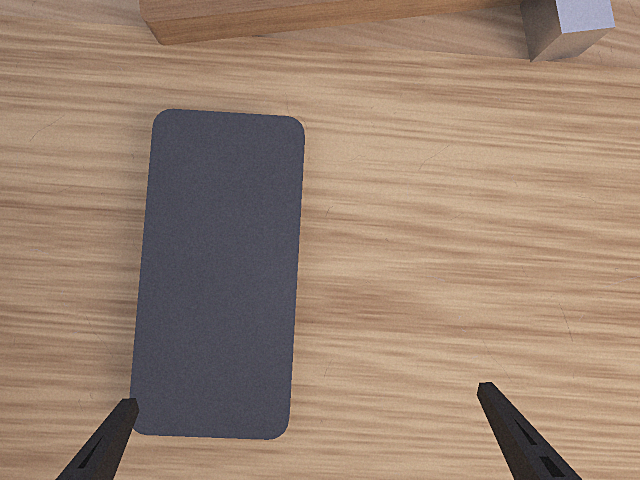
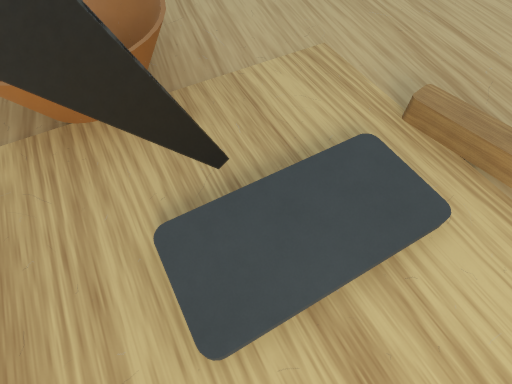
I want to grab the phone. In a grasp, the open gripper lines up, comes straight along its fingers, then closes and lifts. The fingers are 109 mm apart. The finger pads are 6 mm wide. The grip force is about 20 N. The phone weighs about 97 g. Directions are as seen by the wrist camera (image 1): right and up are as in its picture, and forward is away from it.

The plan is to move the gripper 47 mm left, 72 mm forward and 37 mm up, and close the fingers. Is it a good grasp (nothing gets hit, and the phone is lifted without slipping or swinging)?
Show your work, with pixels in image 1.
Open fingertips: [109, 270] and [328, 263]
Their height above the table: 8 mm
Way in: clear.
The fingers overlap it by 3 mm from their tips.
Width at the pads: 78 mm
Once gripped, the pads press on it about 5° from head-on.
Weight: about 97 g
Center of mass: [221, 269]
The pads can hold that.
Answer: Yes
